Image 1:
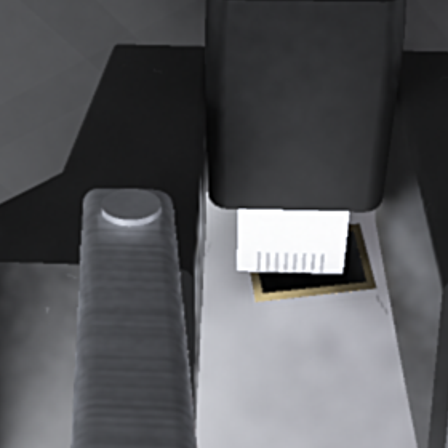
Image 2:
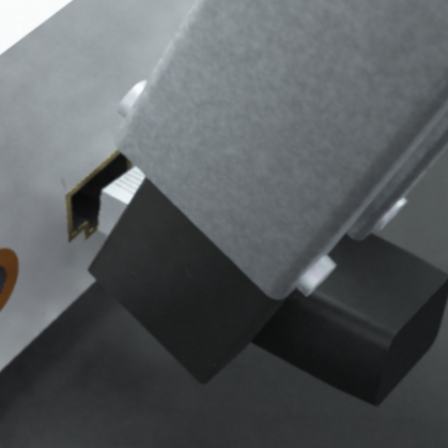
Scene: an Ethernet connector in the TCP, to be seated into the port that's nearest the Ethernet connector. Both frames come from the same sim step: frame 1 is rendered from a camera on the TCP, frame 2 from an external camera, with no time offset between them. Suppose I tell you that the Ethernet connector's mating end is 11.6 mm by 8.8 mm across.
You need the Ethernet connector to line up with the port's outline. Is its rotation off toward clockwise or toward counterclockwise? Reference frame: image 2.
It's off toward clockwise.
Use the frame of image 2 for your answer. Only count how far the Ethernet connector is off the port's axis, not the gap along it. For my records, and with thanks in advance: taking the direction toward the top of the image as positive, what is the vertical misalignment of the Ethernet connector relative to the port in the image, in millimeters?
+1 mm
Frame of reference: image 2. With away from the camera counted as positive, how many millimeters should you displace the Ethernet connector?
-2 mm
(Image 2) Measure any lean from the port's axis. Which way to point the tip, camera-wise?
Away from the camera.
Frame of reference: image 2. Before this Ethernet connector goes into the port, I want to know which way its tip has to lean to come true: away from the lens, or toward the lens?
Away from the lens
